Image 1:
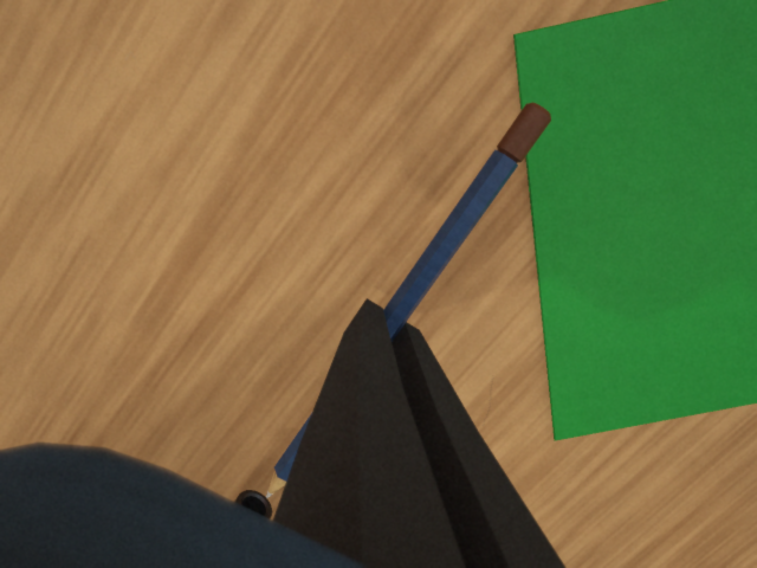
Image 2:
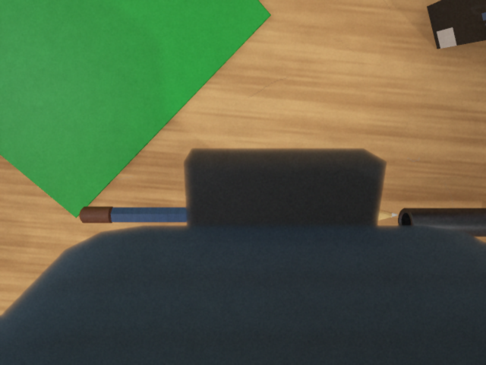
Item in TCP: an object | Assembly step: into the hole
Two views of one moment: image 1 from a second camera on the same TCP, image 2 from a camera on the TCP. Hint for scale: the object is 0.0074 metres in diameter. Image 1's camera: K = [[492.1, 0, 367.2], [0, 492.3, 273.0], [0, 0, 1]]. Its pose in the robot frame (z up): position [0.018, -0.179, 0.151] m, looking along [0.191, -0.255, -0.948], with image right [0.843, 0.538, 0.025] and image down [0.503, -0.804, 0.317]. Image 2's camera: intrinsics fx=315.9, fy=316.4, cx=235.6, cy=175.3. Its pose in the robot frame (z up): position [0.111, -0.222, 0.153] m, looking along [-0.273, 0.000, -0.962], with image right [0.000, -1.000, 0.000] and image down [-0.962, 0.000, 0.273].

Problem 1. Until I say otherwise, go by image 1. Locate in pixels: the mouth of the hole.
(255, 505)
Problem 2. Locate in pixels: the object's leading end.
(267, 497)
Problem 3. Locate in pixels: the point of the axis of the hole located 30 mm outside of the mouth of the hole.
(303, 436)
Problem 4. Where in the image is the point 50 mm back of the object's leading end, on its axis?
(350, 379)
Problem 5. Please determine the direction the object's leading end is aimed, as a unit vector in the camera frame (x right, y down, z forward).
[-0.54, 0.80, 0.25]
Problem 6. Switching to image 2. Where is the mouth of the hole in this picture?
(404, 222)
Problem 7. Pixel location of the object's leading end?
(397, 214)
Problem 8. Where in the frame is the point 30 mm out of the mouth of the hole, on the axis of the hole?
(335, 222)
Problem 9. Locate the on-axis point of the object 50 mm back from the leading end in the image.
(283, 214)
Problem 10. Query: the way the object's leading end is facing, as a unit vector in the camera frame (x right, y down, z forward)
[1.00, 0.00, 0.00]
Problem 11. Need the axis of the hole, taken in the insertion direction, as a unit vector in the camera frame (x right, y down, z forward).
[1.00, 0.00, 0.00]
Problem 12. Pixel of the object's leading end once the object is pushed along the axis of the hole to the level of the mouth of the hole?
(402, 214)
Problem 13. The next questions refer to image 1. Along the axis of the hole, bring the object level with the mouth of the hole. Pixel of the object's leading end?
(263, 502)
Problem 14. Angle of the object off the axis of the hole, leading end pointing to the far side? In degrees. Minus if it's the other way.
0
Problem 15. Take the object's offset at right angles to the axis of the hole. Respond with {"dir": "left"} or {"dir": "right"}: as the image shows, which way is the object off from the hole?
{"dir": "right"}
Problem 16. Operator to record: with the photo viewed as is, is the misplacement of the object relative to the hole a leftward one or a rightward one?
Rightward
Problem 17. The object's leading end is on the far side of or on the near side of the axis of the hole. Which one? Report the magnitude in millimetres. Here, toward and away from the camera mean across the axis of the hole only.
Far side, 3.4 mm
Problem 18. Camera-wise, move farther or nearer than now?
Nearer
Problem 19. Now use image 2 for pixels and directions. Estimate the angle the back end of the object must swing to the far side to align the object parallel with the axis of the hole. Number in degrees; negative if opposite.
0
